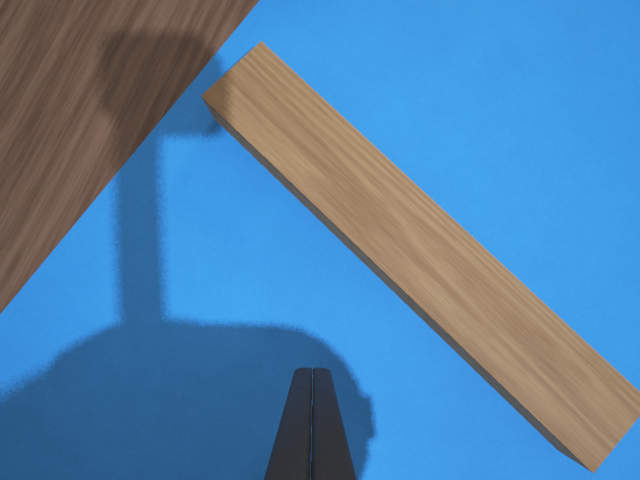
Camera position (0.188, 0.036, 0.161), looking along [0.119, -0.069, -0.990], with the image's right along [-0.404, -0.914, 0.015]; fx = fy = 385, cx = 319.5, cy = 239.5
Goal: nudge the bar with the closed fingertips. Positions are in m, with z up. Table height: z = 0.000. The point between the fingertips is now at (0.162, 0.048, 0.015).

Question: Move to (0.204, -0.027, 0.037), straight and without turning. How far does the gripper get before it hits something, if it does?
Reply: All the way

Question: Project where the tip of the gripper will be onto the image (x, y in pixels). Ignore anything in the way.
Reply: (467, 172)

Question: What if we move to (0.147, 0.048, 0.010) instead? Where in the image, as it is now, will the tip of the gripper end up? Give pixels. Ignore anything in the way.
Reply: (328, 408)

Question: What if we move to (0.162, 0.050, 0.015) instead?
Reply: (306, 375)

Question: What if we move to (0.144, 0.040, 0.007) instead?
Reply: (352, 404)
